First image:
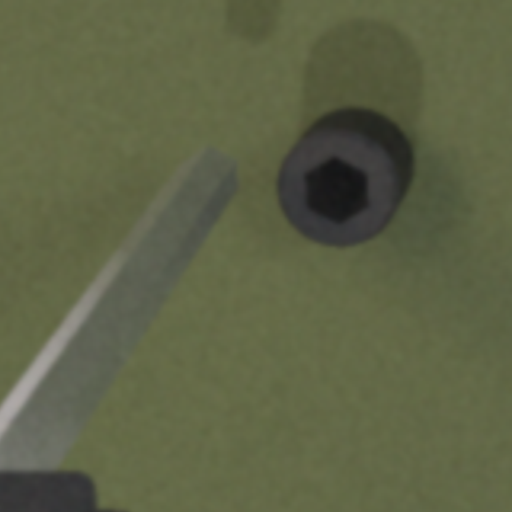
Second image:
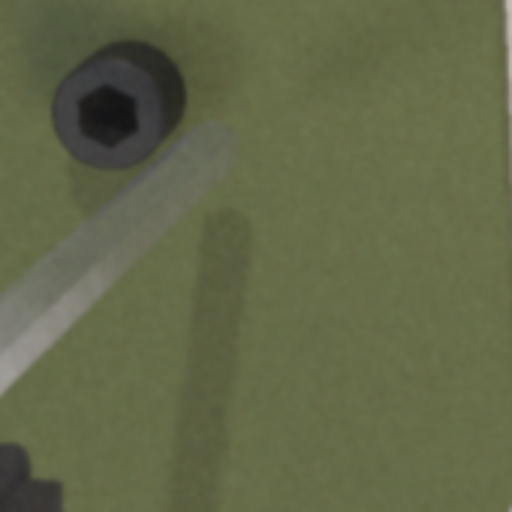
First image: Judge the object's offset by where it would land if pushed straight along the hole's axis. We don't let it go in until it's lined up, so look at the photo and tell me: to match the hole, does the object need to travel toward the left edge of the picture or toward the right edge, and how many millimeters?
Toward the right edge, 8.3 mm

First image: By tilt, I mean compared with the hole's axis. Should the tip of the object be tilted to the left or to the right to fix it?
The tip should be tilted to the right.

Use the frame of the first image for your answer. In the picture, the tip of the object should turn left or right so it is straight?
right

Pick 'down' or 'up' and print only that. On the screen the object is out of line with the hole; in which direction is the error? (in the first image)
up
